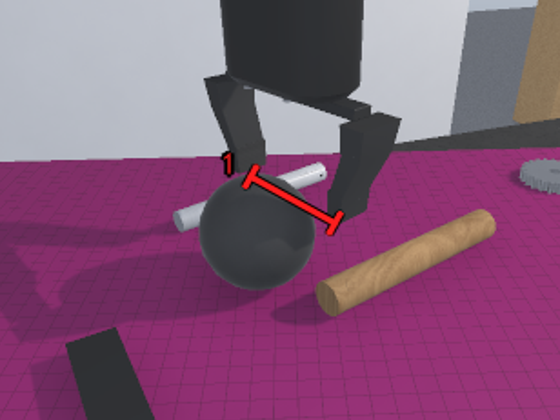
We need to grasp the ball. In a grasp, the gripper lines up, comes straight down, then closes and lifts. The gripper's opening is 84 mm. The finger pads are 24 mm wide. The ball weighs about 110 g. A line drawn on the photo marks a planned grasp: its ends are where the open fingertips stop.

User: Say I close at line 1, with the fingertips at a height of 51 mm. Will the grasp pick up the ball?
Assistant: No.
